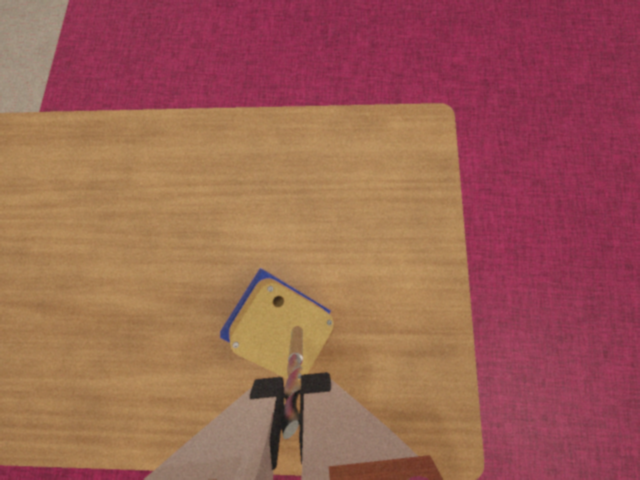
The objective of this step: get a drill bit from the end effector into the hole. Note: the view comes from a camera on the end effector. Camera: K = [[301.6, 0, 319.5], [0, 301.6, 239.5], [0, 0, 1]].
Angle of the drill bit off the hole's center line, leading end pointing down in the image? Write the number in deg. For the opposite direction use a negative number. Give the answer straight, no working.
-1
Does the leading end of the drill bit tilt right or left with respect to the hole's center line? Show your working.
Leading end at (297, 331)
50 mm back along its center line: (294, 378)
If it were straight, that would be at (329, 373)
The difference has a component of 33.9 px left
At about 2.58 px/mm, that's 33.9 / 2.58 = 13.1 mm
Its rear end leans asin(13.1 / 50) = 15° that way, so its leading end points right
Final answer: right
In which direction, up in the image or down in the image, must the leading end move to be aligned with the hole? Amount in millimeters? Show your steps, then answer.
Leading end at (297, 331), hole at (278, 301)
Gap along the axis ≈ 54.2 mm
Pushed straight in, it lands at (278, 306)
Its miss has a component of 5.2 px down in the image
Scale that way ≈ 1.4 px/mm
Offset = 5.2 / 1.4 = 3.7 mm
Final answer: 3.7 mm up
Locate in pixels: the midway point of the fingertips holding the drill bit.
(292, 386)
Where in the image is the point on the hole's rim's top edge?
(278, 295)
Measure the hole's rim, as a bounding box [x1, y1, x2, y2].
[272, 295, 284, 307]
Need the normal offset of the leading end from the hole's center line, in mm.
3.7
